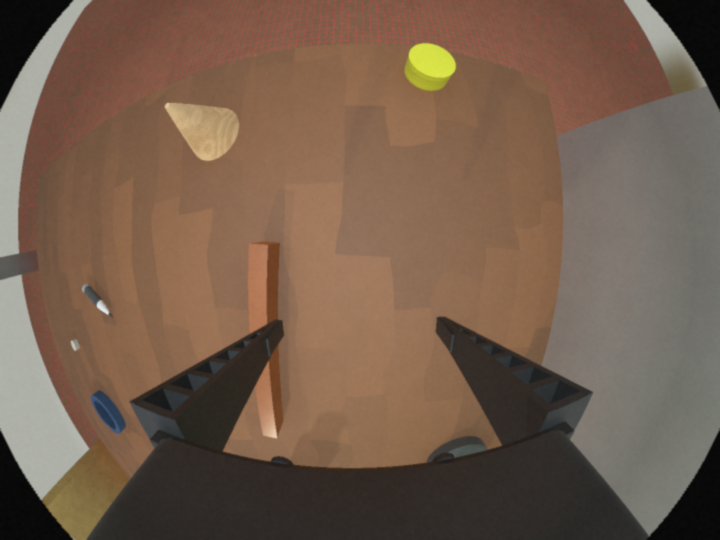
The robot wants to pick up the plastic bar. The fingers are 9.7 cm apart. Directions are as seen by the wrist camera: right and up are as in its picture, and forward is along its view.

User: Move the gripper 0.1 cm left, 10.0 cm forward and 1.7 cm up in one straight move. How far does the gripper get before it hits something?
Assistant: About 7.6 cm

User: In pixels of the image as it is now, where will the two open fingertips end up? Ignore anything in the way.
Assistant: (311, 289) and (406, 287)

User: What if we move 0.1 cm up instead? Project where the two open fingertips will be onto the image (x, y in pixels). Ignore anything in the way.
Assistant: (283, 326) and (436, 323)

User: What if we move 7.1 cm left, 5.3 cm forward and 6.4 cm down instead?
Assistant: (236, 374) and (334, 381)

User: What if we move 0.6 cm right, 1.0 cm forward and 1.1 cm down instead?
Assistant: (297, 339) and (439, 336)

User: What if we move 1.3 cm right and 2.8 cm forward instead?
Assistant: (311, 319) and (441, 316)

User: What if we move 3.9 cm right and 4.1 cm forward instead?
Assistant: (347, 316) and (464, 311)

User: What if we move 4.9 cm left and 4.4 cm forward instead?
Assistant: (245, 312) and (358, 313)

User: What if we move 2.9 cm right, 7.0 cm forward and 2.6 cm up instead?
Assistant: (338, 281) and (443, 279)

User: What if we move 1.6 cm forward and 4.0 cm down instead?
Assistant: (293, 374) and (426, 372)
